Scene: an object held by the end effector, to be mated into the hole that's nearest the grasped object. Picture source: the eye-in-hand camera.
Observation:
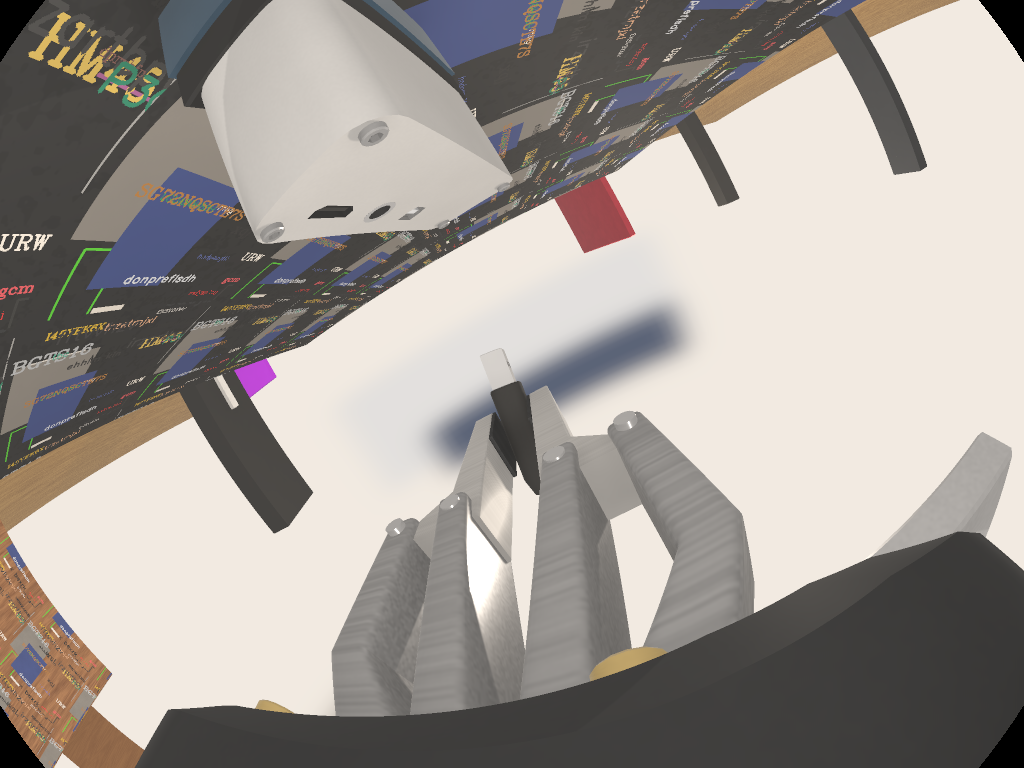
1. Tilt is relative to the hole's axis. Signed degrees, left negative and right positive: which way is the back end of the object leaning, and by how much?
-8.4°
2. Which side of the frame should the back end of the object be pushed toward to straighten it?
Right
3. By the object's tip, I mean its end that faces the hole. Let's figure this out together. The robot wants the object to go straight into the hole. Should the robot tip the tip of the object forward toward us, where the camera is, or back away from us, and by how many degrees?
Forward toward us, 17.4 degrees.
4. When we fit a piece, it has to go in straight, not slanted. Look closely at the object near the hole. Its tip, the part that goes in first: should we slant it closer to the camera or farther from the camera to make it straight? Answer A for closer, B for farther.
A
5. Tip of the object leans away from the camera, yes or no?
Yes
